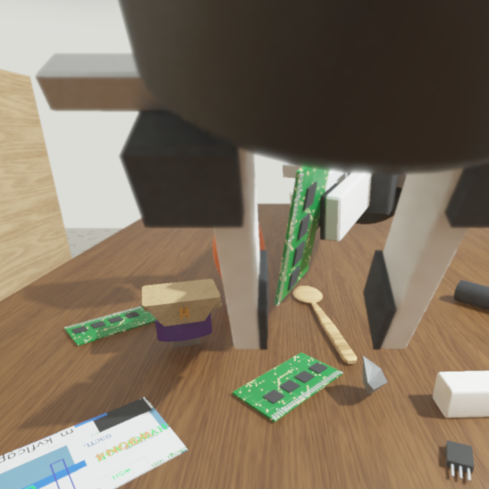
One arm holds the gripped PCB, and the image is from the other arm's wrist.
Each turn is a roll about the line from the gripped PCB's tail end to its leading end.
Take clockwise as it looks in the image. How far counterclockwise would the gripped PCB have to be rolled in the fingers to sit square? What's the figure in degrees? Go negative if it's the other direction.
13
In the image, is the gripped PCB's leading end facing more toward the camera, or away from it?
toward
